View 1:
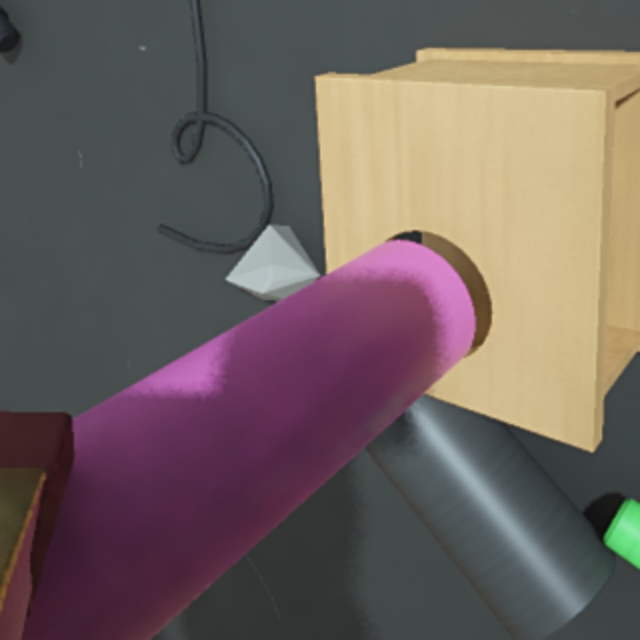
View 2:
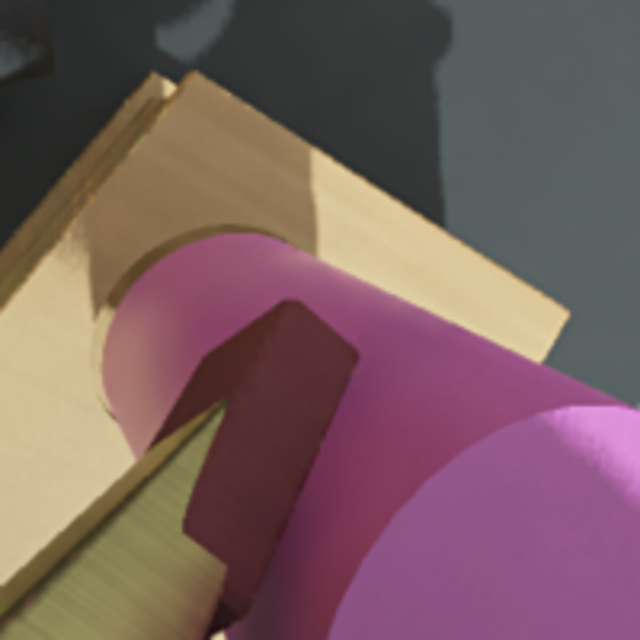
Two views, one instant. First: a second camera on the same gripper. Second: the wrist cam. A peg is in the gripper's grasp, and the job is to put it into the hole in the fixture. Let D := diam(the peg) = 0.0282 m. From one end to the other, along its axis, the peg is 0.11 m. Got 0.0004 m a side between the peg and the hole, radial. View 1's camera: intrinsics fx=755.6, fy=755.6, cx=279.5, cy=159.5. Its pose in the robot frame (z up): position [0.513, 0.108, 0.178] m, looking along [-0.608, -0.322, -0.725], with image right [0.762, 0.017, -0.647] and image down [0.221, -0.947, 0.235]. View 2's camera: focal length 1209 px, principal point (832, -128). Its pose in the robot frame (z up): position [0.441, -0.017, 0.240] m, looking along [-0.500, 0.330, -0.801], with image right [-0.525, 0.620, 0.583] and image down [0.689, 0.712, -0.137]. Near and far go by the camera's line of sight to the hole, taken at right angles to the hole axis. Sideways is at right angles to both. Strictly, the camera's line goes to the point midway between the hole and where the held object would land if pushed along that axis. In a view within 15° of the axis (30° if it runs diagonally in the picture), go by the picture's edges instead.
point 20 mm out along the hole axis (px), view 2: (241, 361)
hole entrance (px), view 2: (213, 333)
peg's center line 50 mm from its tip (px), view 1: (244, 426)
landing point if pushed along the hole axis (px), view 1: (427, 294)
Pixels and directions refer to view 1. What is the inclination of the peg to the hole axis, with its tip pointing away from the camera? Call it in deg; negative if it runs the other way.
0
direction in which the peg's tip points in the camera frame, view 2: [-0.58, 0.14, 0.80]
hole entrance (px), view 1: (427, 296)
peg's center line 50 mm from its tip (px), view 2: (315, 428)
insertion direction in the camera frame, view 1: [0.65, -0.24, 0.73]
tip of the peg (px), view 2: (224, 342)
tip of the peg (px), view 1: (411, 306)
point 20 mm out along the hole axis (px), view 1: (374, 334)
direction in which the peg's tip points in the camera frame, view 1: [0.65, -0.24, 0.72]
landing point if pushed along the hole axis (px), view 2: (215, 334)
